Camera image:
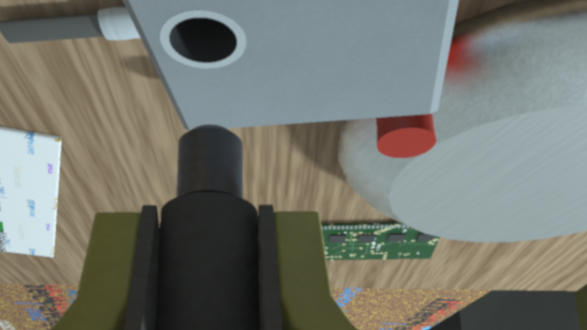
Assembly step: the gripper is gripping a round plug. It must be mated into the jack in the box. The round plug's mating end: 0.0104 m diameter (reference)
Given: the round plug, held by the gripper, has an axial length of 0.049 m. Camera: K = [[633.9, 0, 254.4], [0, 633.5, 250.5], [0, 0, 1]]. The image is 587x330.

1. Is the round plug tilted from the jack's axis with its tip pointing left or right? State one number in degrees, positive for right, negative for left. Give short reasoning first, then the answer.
Tip at (210, 136)
30 mm back along its center line: (208, 314)
If it were straight, that would be at (201, 315)
The difference has a component of 6.5 px right
At about 6.91 px/mm, that's 6.5 / 6.91 = 0.9 mm
Its tail end leans asin(0.9 / 30) = 2° that way, so its tip points left
So: -2
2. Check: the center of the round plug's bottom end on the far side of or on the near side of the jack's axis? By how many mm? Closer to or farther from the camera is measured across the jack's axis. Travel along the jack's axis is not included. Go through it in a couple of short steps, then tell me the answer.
Tip at (210, 136), jack at (203, 40)
Gap along the axis ≈ 11.6 mm
Pushed straight in, it lands at (213, 77)
Its miss has a component of 35.6 px to the far side
Scale that way ≈ 3.94 px/mm
Offset = 35.6 / 3.94 = 9.0 mm
So: 9.0 mm to the far side
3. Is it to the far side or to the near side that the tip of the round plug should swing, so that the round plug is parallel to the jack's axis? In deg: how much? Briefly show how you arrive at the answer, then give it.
If it were straight, the round plug would be seen about 59° from end-on
It's seen about 58° from end-on
Its tail end leans 59 - 58 = 1° to the near side, so its tip points to the far side
So: 1° to the near side
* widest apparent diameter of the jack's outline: 68 px
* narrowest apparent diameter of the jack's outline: 45 px
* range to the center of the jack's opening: 10.4 cm
